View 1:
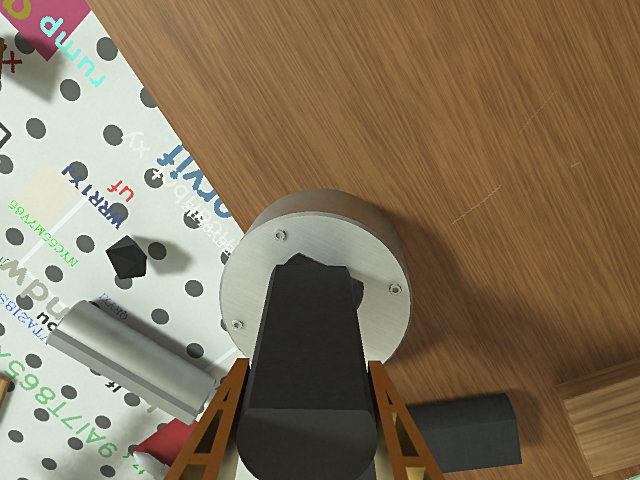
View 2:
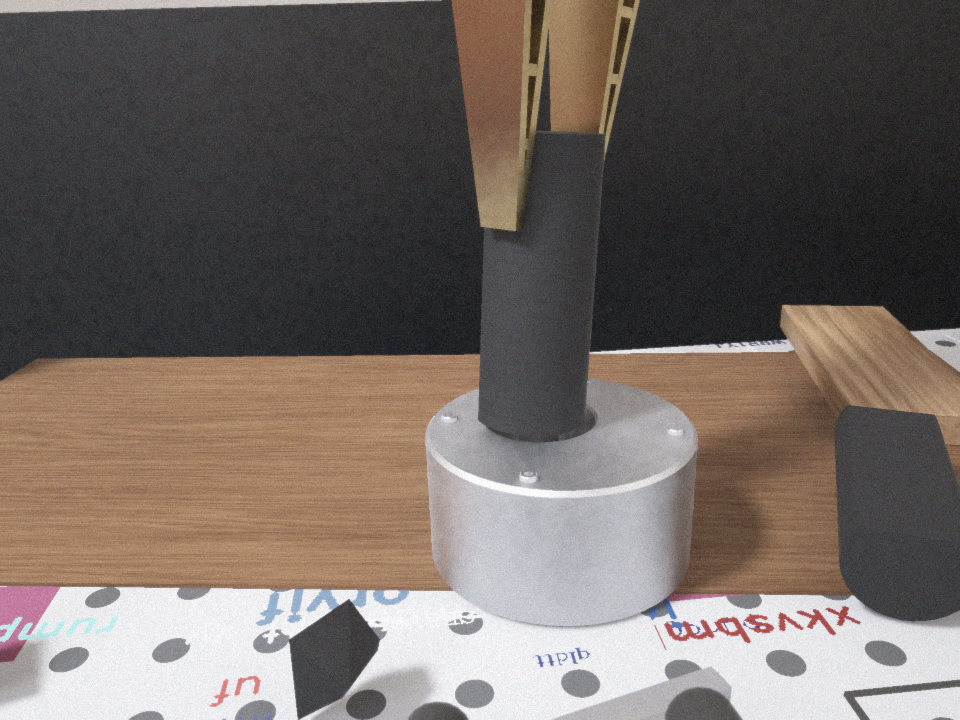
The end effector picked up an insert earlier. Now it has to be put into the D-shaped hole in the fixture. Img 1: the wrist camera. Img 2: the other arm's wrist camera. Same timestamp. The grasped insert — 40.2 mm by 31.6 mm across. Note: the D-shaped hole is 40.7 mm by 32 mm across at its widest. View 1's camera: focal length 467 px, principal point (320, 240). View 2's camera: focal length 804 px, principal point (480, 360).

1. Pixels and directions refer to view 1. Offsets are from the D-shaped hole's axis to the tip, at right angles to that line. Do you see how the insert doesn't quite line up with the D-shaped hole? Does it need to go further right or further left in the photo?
It needs to go further right.

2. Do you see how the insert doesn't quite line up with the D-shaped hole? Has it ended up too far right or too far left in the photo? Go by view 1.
It's ended up too far left.

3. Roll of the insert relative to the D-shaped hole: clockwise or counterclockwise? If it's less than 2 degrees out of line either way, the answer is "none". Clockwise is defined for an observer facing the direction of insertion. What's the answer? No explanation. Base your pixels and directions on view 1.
Counterclockwise

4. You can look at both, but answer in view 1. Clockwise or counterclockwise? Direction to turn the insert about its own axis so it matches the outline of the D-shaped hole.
Clockwise

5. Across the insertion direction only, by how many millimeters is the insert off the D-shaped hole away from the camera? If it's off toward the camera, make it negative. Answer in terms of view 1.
-0.8 mm

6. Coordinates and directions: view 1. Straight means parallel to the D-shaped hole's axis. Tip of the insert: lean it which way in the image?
Right

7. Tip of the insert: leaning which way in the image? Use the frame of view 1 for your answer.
Left
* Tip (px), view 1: (310, 287)
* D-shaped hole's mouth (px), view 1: (320, 288)
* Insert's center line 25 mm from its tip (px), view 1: (310, 312)
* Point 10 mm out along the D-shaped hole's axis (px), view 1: (318, 297)
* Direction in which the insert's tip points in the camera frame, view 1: [-0.01, -0.35, 0.94]
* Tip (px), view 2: (529, 415)
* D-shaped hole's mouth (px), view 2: (539, 416)
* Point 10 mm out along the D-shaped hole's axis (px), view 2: (539, 391)
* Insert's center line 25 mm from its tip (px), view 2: (533, 349)
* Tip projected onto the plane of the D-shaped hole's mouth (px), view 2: (529, 419)
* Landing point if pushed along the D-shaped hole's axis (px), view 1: (311, 285)

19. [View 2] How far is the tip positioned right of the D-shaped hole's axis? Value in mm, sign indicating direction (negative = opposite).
-3.8
